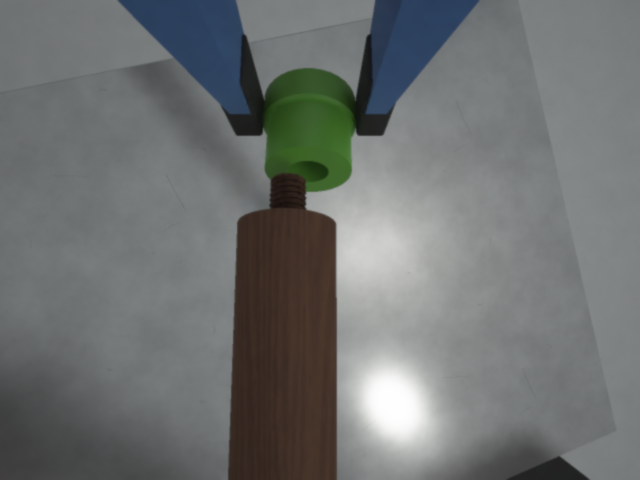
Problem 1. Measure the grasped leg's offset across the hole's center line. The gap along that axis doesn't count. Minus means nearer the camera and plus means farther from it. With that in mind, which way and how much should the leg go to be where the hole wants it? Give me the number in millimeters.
+1 mm

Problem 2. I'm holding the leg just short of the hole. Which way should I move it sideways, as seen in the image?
Right.

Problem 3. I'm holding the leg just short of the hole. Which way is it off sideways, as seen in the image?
Left.

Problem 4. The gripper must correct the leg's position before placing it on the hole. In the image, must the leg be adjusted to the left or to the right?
To the right

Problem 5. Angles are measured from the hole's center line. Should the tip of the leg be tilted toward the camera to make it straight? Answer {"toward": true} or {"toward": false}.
{"toward": false}

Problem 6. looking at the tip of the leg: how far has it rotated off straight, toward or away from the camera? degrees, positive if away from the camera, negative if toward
-2°

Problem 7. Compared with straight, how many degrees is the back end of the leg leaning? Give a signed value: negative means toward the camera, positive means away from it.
+2°
